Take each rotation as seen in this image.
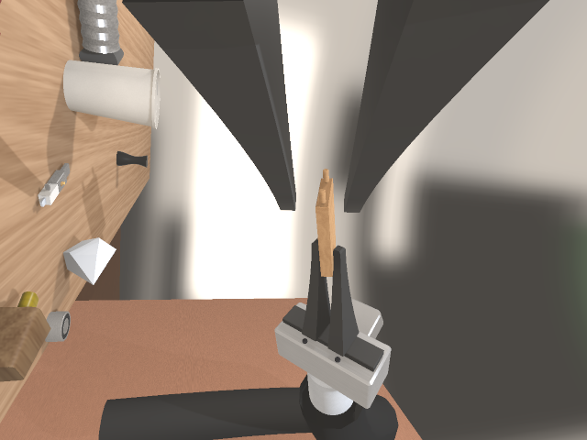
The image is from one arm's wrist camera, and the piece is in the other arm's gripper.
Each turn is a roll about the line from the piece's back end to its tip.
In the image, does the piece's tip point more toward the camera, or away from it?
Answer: toward

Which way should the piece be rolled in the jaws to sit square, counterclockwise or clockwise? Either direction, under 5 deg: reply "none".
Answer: clockwise
